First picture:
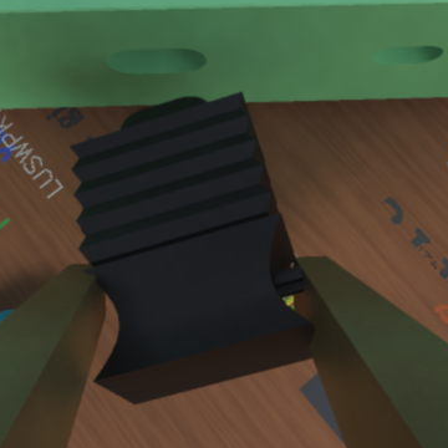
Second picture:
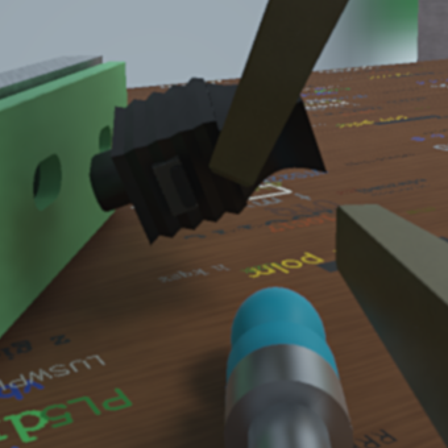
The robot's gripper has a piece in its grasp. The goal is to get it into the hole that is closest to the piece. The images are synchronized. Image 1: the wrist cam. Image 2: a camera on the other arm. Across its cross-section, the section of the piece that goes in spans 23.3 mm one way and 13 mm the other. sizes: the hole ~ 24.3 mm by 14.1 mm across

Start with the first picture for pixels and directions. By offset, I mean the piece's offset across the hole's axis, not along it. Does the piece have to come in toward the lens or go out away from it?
in
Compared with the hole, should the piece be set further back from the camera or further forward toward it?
Further forward
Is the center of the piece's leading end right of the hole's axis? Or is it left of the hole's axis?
Right
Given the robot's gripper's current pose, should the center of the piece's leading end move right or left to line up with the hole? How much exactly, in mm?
2.1 mm left
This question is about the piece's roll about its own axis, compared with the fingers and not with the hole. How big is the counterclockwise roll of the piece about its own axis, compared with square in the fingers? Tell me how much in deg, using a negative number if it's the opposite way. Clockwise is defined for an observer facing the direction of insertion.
+15
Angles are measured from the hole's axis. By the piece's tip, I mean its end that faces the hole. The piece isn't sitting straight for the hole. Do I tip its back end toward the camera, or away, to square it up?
Away
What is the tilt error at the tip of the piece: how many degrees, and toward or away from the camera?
20° away from the camera
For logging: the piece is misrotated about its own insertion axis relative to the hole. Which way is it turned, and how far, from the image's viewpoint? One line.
counterclockwise 13 degrees
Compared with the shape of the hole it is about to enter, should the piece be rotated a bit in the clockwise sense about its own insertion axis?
Yes
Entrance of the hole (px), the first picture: (156, 61)
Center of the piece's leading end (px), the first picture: (166, 119)
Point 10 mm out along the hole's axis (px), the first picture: (157, 100)
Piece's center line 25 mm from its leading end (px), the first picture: (183, 207)
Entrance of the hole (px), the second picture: (48, 181)
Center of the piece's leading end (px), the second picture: (98, 183)
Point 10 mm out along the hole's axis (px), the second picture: (81, 182)
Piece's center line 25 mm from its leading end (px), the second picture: (179, 154)
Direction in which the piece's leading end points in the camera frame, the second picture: [-0.93, 0.34, 0.11]
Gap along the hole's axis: 14.6 mm
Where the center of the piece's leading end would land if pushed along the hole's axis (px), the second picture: (50, 182)
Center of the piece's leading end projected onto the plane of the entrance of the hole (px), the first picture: (165, 63)
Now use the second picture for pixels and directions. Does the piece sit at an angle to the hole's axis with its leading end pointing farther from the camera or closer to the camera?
Closer
